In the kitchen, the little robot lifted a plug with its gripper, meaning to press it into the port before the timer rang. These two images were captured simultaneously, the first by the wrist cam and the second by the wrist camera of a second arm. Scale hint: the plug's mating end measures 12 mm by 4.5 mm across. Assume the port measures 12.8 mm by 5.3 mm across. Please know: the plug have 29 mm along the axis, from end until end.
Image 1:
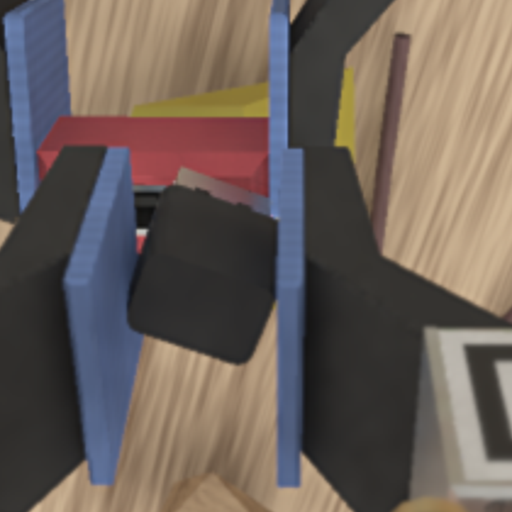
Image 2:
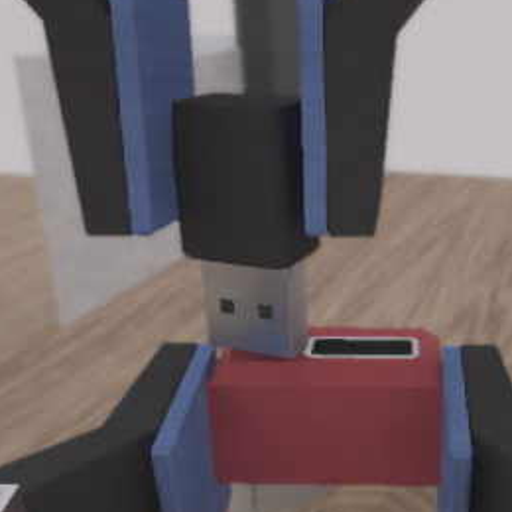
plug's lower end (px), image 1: (220, 197)
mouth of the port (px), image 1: (118, 210)
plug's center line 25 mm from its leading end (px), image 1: (203, 290)
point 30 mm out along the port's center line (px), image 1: (73, 327)
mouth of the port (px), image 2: (362, 347)
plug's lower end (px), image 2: (258, 346)
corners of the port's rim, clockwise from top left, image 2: (314, 339), (412, 340), (412, 356), (310, 355)
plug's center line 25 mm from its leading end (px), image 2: (244, 140)
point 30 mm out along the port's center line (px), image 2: (359, 99)
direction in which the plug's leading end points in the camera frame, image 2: [0.00, 0.89, 0.45]
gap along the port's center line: 0.9 mm
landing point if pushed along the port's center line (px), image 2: (258, 353)
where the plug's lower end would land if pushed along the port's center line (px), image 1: (221, 194)
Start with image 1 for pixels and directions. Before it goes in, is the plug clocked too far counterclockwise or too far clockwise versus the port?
clockwise
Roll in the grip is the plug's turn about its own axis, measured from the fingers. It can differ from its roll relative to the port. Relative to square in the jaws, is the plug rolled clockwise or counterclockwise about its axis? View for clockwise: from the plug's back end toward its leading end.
clockwise
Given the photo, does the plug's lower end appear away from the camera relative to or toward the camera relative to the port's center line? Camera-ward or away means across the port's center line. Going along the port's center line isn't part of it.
toward
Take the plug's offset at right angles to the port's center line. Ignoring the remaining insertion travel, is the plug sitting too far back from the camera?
No.
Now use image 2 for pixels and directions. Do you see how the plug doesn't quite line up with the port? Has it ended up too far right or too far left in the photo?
It's ended up too far left.
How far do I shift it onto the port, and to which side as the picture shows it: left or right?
13.0 mm to the right
